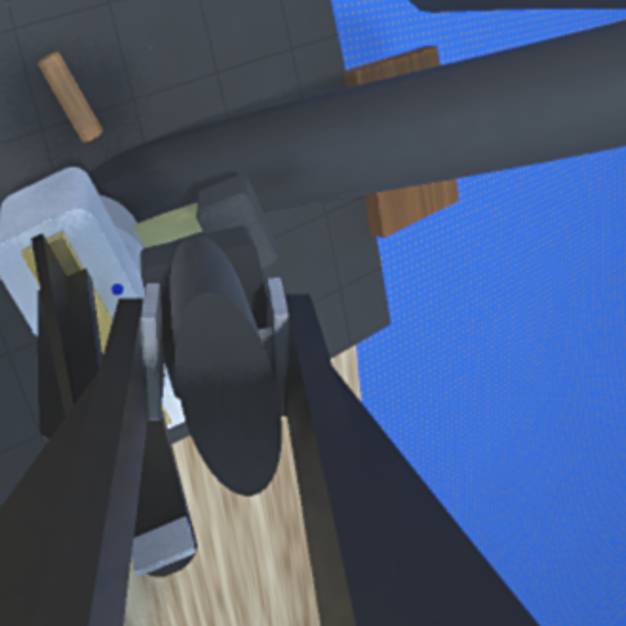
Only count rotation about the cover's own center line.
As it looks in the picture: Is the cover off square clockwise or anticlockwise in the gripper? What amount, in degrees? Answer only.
Anticlockwise, 10 degrees
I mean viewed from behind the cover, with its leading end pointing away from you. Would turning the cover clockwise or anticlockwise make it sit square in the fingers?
Clockwise
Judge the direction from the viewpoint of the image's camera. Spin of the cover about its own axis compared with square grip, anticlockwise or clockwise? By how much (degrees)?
Anticlockwise, 10 degrees
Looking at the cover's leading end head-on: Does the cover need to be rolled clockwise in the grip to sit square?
No
